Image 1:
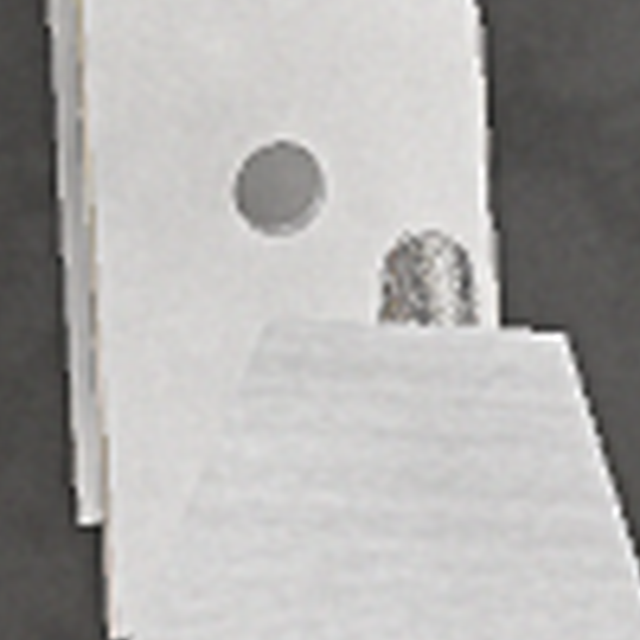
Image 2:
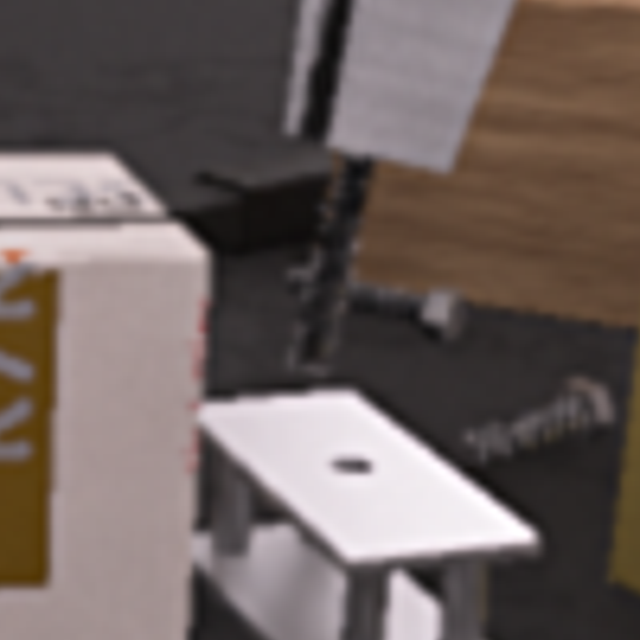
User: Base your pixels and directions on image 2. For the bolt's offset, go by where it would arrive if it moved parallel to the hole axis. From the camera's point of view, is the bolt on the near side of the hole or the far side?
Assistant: The near side.
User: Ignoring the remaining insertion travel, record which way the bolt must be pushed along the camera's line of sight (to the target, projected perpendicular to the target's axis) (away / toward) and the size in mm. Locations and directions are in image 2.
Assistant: Away, 0.8 mm
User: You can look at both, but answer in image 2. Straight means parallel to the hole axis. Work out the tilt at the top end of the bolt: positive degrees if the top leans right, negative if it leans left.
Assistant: +9°
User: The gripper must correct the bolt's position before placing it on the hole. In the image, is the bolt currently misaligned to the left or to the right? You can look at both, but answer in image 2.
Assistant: To the left
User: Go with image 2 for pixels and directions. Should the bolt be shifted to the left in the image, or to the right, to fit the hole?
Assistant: It should be shifted to the right.
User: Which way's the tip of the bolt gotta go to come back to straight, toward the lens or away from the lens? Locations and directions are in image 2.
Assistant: Away
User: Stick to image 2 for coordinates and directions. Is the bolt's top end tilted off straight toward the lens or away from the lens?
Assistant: Away from the lens, 12 degrees.
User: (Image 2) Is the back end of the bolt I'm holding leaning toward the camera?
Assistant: No.
